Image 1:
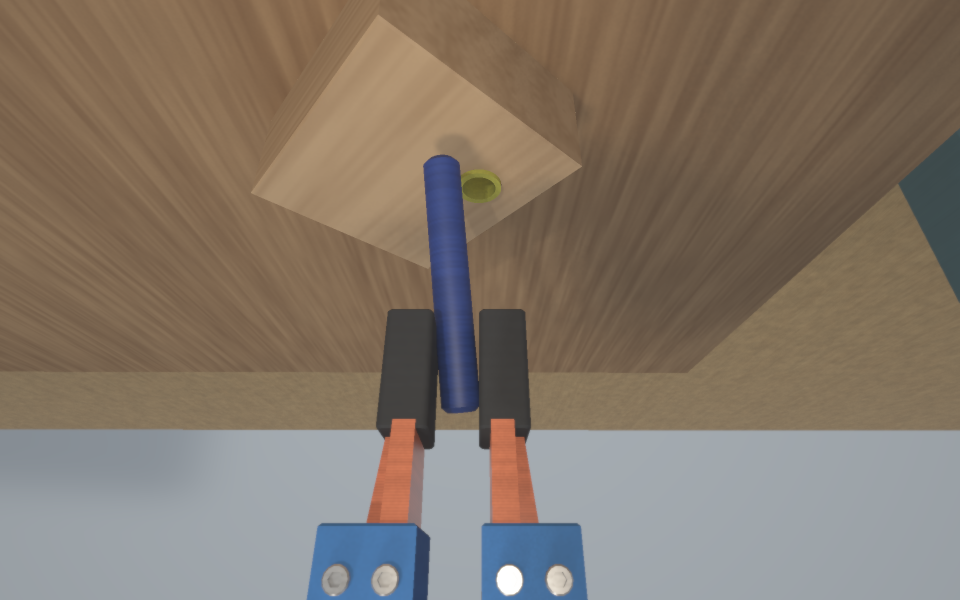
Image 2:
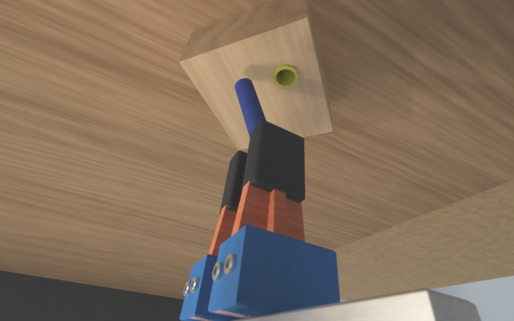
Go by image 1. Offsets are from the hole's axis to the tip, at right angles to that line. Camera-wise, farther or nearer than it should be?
Nearer
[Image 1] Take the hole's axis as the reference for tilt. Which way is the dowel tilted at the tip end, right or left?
Left
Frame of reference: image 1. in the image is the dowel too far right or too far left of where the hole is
too far left
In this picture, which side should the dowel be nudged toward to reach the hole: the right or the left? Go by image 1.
It should be nudged toward the right.
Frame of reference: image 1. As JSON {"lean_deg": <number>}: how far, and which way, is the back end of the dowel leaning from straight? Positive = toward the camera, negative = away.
{"lean_deg": -18}
